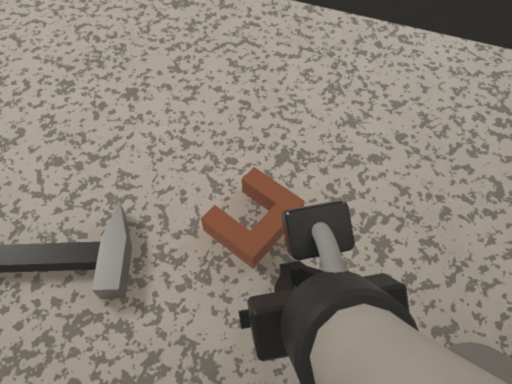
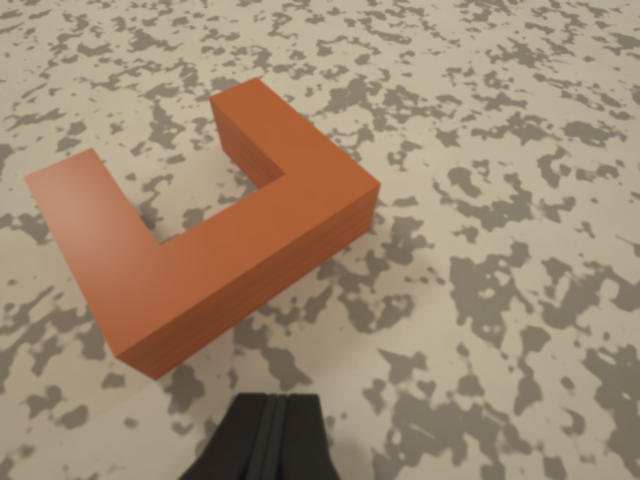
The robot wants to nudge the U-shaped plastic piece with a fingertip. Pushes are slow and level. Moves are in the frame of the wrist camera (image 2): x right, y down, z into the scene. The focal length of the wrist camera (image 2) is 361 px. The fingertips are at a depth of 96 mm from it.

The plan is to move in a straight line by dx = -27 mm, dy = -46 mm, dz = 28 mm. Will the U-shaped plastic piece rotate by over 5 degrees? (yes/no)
yes
